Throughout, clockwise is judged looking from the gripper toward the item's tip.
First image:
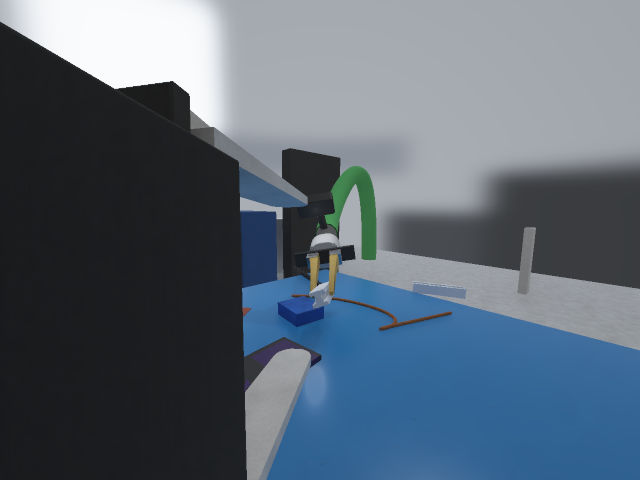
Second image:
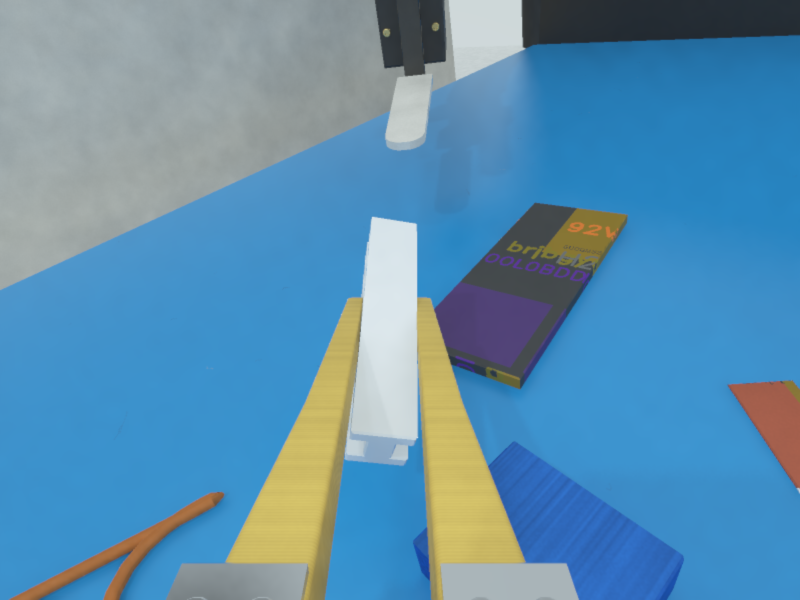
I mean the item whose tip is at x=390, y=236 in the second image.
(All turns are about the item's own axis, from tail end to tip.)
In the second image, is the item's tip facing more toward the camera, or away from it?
away
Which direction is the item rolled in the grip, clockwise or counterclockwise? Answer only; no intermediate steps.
clockwise
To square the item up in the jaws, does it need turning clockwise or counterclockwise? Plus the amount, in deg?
10° counterclockwise
